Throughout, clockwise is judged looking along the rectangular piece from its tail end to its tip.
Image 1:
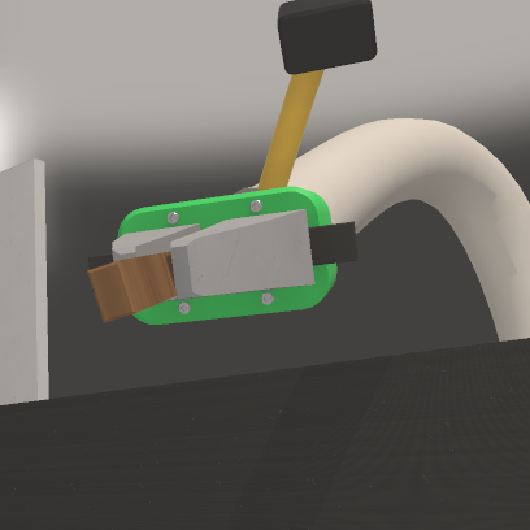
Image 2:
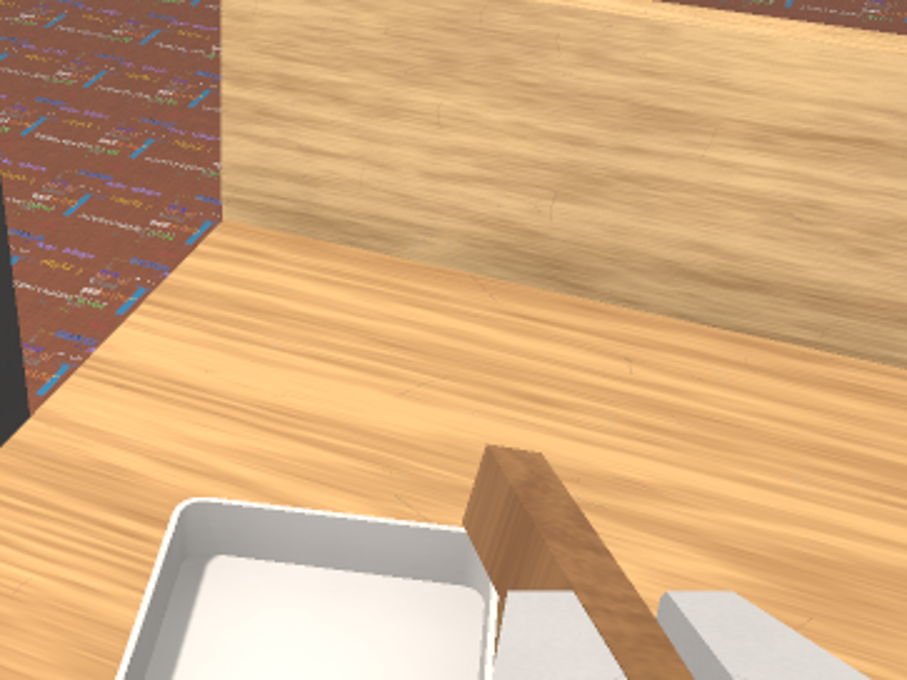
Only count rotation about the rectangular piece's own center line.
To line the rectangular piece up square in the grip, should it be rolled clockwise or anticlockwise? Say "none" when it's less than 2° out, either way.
anticlockwise

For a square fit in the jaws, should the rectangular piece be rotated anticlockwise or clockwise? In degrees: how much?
anticlockwise, 11°
